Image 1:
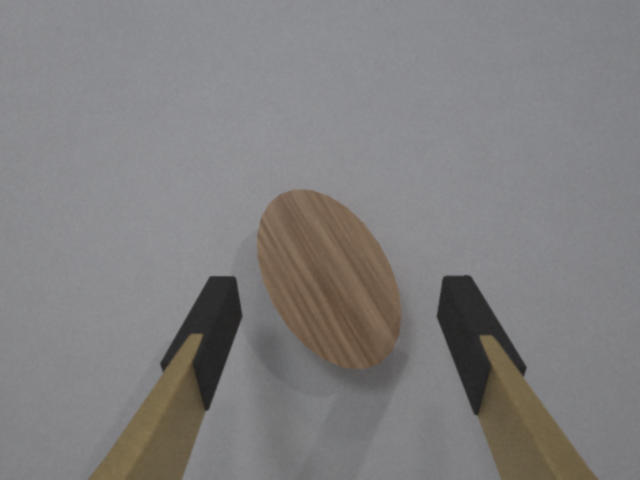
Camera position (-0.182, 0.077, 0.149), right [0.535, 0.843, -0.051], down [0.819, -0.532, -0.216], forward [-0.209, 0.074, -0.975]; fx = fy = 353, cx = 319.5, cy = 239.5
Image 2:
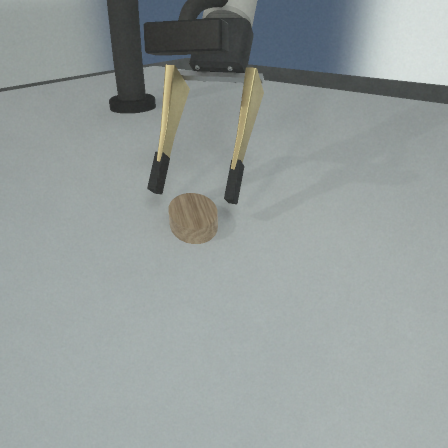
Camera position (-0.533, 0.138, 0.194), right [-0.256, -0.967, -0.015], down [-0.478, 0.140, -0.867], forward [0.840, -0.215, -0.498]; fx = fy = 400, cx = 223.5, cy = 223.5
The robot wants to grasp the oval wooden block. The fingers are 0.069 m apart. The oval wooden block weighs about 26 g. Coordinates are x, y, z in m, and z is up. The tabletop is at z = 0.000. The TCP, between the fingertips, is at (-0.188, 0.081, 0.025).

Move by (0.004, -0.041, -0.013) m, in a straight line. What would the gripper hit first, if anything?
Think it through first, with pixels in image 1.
Path of the gripper's tip: (338, 297) to (251, 367)
Height above the table: 0.025 m to 0.011 m
After 0.019 m, a finger hits the oval wooden block at (394, 342).
Answer: The oval wooden block

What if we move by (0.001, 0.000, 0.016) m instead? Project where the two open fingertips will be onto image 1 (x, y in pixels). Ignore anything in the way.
(226, 295) and (454, 295)

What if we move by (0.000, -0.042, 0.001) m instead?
(134, 363) and (336, 365)
